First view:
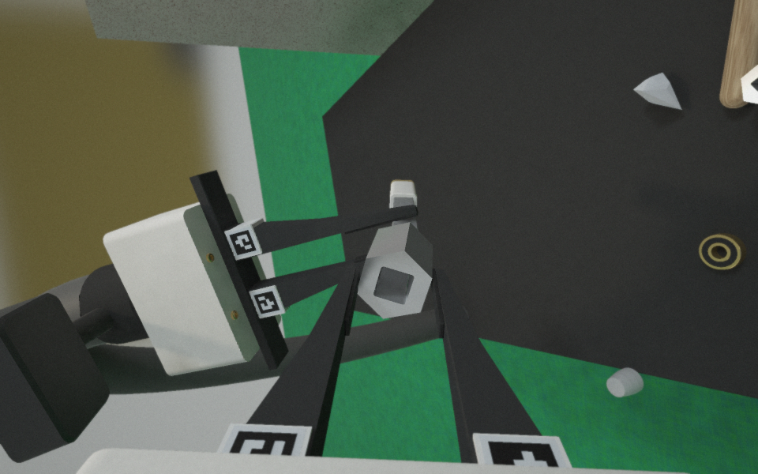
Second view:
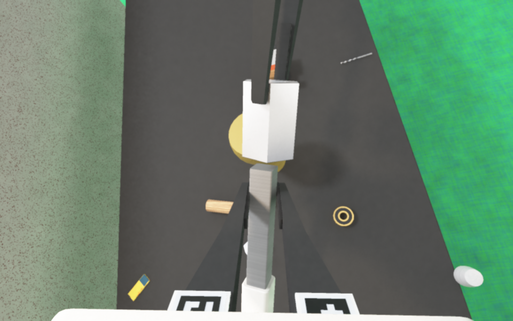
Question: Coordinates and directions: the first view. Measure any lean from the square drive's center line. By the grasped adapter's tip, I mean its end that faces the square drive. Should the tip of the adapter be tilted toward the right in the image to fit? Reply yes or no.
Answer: no

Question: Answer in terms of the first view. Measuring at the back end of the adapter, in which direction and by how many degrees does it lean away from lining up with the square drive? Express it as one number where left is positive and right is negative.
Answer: +5°

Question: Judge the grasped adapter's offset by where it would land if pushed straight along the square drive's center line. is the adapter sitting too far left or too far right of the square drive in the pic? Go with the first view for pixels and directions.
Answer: too far left

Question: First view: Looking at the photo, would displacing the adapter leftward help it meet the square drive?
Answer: No

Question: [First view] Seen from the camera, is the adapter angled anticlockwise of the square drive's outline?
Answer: No

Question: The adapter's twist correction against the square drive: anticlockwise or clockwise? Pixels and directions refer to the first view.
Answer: The twist correction is anticlockwise.

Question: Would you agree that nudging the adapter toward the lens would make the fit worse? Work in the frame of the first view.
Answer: No
